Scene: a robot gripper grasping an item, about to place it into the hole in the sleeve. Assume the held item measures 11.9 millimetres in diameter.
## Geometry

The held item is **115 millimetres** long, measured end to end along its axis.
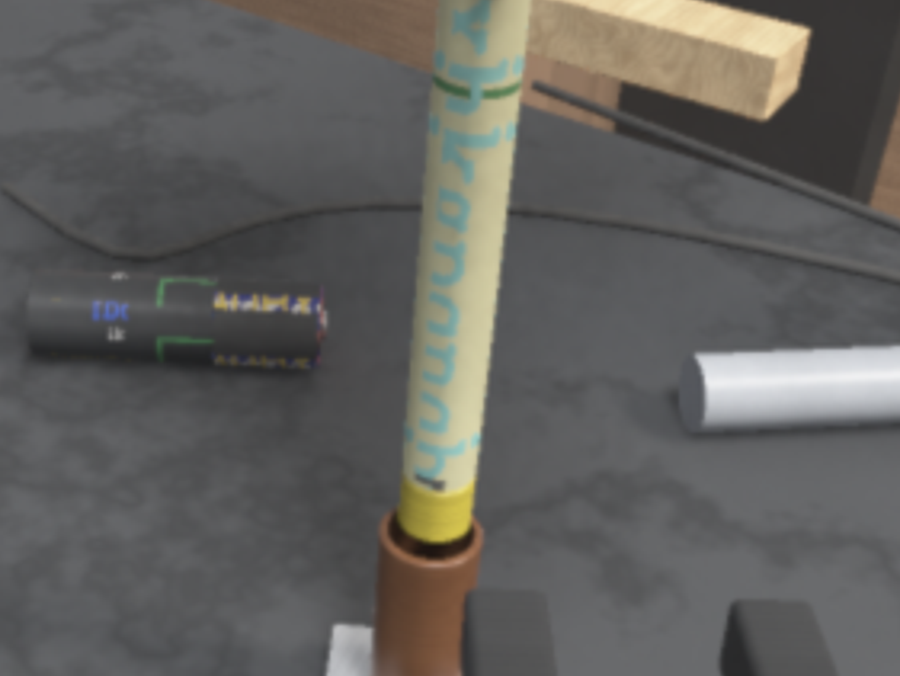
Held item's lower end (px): [433, 522]
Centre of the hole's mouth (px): [431, 530]
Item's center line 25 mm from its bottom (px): [445, 400]
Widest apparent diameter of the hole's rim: 88 px
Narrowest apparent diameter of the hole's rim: 57 px
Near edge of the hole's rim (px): [428, 560]
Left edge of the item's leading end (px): [404, 519]
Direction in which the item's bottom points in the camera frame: [-0.04, 0.79, 0.61]
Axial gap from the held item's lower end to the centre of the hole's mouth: 1.7 mm
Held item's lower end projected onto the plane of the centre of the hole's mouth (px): [433, 529]
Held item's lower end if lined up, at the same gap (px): [431, 523]
